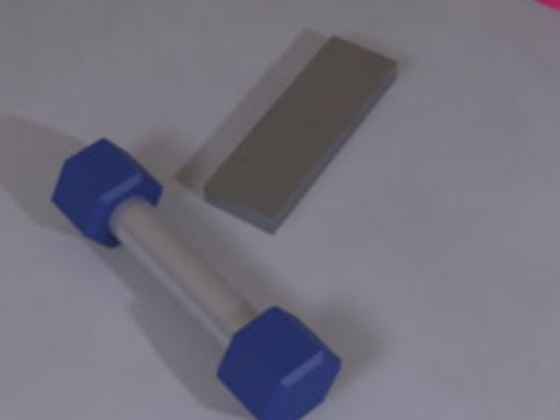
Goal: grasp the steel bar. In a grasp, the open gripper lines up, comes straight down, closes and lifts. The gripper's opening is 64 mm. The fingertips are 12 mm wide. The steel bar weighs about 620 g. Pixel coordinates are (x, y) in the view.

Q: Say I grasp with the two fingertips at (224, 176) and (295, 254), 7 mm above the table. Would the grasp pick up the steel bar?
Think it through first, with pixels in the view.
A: Way in: a finger hits the steel bar at (228, 165).
Answer: No.
